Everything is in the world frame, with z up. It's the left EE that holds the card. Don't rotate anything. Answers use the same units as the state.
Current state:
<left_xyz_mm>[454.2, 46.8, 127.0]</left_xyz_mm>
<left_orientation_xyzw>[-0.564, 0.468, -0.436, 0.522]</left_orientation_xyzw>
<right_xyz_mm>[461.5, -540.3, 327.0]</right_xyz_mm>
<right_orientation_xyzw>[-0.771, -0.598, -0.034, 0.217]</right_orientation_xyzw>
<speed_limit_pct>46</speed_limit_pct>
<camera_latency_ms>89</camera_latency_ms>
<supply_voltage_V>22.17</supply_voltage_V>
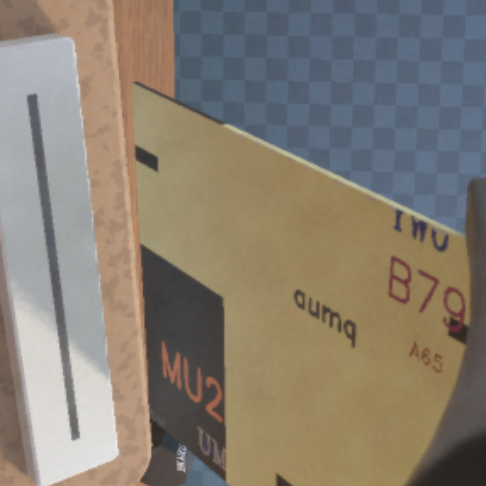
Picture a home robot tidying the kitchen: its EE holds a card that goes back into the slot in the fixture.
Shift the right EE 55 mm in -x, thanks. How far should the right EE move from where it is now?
[-55.0, 0.0, 0.0]
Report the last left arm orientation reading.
[-0.564, 0.468, -0.436, 0.522]
